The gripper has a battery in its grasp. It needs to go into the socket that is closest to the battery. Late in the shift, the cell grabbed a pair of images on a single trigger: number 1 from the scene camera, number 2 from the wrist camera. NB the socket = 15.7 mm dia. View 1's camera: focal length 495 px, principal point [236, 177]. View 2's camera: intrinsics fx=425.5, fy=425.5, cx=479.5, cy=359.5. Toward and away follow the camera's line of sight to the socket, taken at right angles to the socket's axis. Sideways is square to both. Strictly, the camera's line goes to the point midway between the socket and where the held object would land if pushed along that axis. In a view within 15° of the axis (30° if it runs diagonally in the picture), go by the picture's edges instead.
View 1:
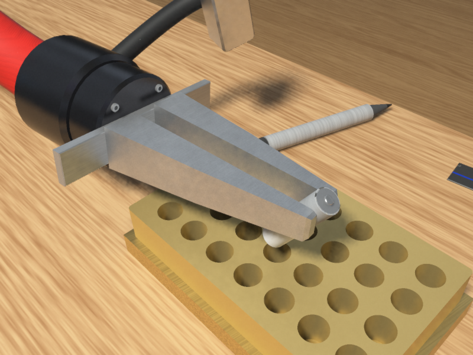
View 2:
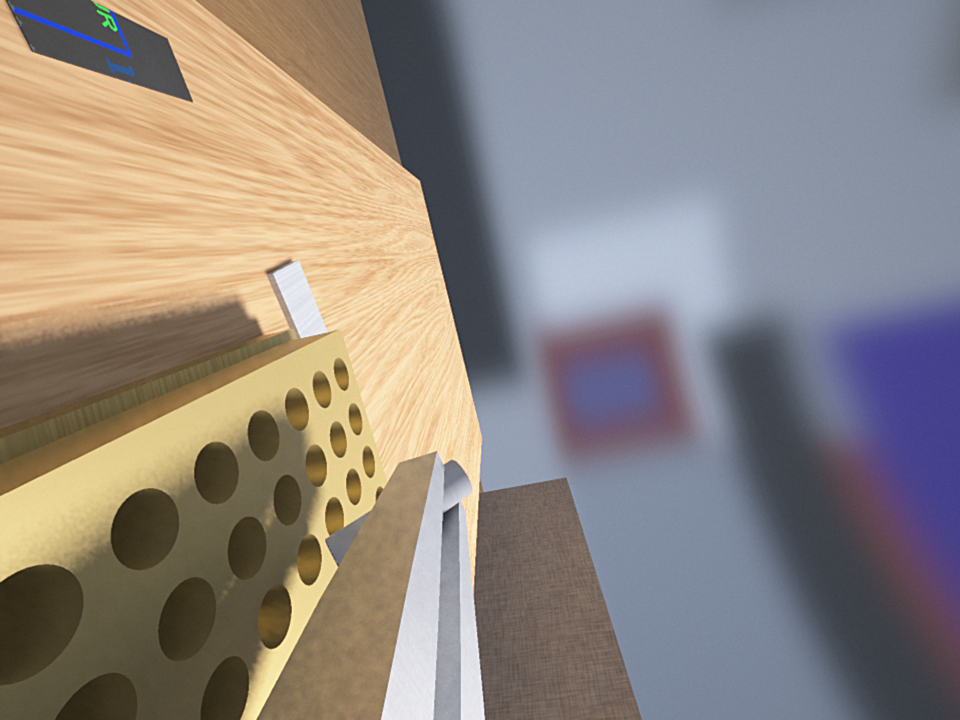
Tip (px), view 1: [273, 235]
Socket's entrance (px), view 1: [277, 251]
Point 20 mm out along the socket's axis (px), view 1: [278, 226]
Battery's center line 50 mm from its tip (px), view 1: [328, 200]
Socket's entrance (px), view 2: [310, 559]
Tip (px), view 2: [334, 559]
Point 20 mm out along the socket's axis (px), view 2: [367, 549]
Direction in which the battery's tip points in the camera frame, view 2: [-0.79, 0.41, -0.44]
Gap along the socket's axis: 10 mm
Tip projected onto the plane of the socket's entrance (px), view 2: [304, 564]
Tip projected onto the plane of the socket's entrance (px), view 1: [273, 247]
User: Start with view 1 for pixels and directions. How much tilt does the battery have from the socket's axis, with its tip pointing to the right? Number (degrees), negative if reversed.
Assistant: -30
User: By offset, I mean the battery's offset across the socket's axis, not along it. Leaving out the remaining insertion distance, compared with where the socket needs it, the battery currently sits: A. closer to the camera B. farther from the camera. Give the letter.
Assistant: B
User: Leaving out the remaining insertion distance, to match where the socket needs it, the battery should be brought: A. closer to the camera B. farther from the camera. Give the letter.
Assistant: A
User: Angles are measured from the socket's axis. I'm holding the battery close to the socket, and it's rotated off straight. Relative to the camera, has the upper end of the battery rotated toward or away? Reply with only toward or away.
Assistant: toward
